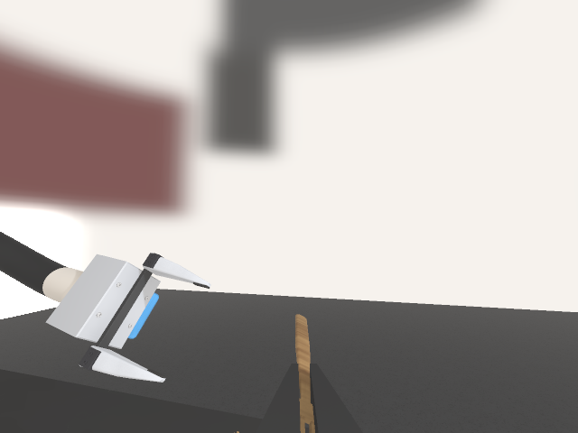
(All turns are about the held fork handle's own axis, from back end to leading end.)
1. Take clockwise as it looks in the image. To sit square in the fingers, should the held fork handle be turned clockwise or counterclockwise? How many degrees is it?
25° counterclockwise
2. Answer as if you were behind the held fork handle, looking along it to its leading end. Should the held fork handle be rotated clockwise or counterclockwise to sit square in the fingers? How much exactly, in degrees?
25° counterclockwise
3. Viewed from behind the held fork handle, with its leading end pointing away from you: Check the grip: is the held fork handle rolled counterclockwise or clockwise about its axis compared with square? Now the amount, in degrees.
25° clockwise
